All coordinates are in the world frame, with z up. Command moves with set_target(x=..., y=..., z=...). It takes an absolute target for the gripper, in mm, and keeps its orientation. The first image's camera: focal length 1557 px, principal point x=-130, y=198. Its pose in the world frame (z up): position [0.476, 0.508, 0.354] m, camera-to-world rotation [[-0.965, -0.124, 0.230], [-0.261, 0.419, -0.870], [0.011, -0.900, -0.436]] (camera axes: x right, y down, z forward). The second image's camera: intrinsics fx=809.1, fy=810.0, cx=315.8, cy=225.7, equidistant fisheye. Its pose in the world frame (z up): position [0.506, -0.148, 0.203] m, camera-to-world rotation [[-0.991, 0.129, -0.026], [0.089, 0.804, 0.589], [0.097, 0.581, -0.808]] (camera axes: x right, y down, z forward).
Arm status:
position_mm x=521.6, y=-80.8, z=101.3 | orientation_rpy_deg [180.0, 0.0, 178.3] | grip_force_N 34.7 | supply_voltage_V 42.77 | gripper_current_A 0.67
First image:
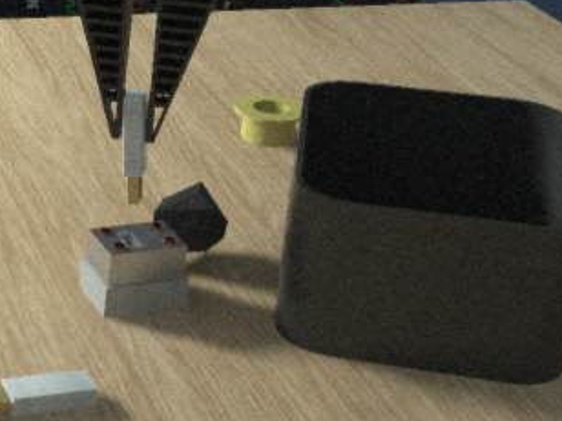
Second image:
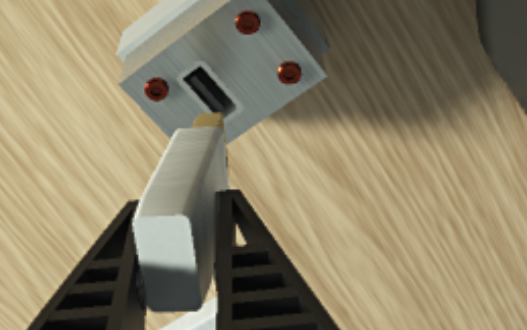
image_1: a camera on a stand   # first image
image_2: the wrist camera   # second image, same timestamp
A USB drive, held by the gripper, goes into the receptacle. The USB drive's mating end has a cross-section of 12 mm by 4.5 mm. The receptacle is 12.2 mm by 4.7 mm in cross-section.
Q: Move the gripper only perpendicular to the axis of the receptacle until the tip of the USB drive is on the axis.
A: set_target(x=522.3, y=-82.0, z=101.3)
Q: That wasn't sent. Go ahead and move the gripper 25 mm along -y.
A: set_target(x=521.6, y=-105.8, z=101.3)
